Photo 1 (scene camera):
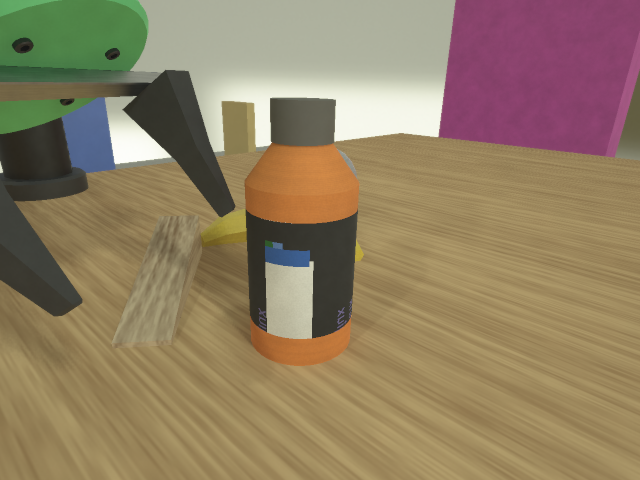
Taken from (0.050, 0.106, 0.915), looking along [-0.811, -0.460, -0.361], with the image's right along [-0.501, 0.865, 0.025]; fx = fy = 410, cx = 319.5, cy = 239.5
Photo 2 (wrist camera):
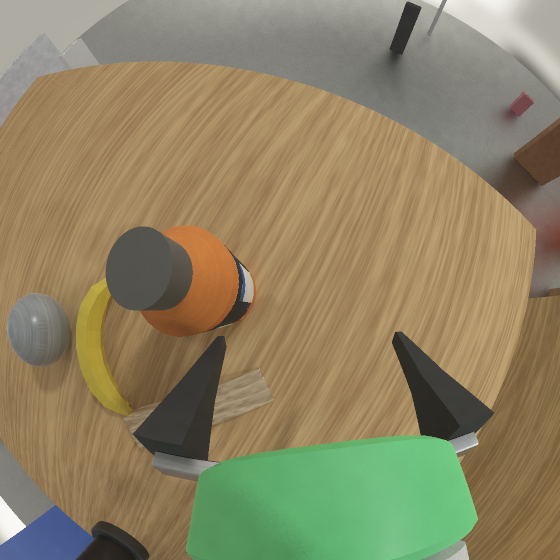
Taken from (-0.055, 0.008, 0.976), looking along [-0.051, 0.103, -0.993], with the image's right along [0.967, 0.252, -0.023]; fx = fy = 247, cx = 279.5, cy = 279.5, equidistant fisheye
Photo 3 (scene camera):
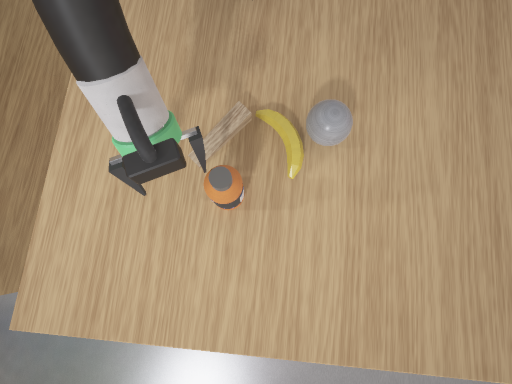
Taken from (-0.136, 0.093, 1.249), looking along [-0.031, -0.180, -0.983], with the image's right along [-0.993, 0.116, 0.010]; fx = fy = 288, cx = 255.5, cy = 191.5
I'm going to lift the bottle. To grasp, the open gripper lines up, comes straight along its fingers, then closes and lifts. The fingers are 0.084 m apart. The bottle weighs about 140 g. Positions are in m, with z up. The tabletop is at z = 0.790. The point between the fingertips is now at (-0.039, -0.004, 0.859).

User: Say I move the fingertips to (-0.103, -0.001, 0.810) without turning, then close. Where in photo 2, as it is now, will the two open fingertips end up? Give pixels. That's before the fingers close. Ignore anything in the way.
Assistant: (163, 302) and (276, 303)

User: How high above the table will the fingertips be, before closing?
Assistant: 0.020 m

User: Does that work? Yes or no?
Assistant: Yes

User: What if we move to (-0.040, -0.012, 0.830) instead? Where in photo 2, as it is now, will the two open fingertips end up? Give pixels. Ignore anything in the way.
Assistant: (232, 347) and (370, 344)

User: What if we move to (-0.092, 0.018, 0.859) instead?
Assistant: (146, 271) and (303, 269)
